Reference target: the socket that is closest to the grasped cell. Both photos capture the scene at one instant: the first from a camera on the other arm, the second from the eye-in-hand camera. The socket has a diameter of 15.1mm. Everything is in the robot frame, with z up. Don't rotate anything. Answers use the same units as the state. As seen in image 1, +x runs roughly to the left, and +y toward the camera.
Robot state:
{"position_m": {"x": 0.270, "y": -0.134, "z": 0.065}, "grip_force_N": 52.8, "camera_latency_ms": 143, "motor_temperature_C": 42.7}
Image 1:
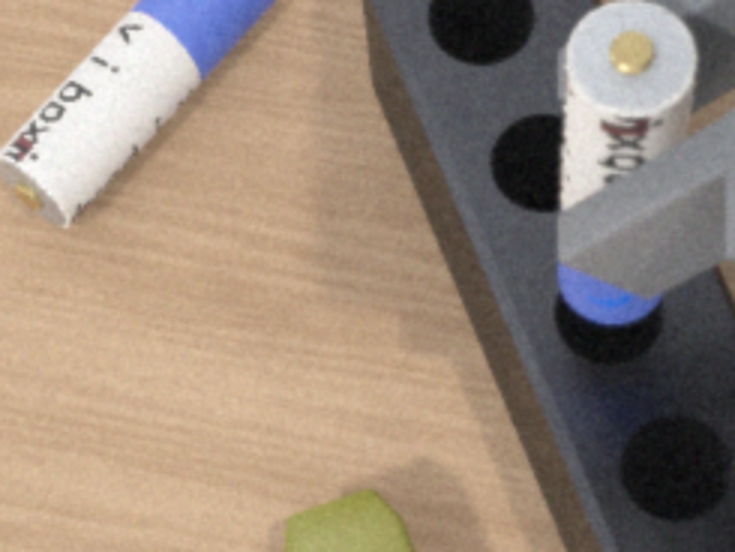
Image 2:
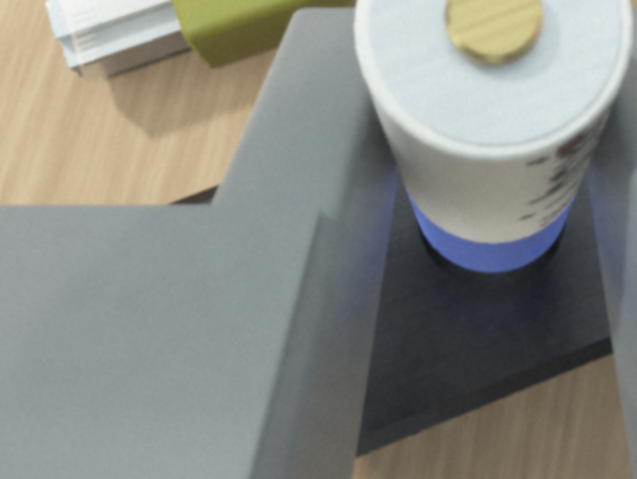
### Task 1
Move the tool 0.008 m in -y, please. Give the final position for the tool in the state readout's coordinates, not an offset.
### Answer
{"x": 0.270, "y": -0.142, "z": 0.065}

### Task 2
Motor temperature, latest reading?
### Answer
42.7 C

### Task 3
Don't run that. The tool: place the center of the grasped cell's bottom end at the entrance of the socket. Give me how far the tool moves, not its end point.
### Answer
{"x": 0.000, "y": 0.000, "z": -0.011}
